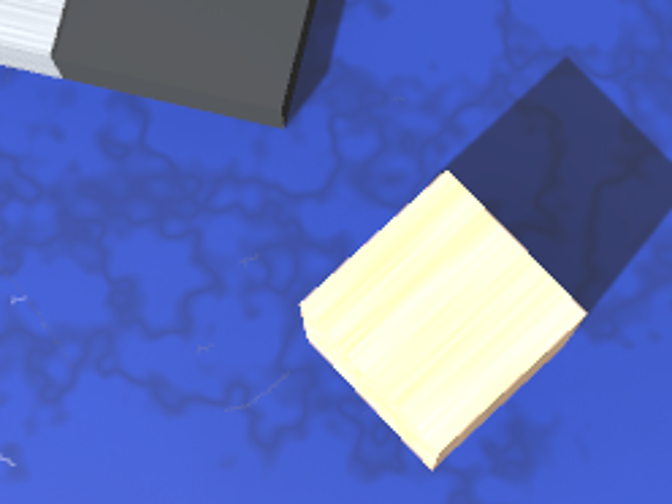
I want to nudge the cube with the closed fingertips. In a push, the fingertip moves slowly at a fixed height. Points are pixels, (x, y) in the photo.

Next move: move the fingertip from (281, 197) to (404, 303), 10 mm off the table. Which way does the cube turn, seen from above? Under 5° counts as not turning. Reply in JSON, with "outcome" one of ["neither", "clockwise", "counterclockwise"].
{"outcome": "neither"}
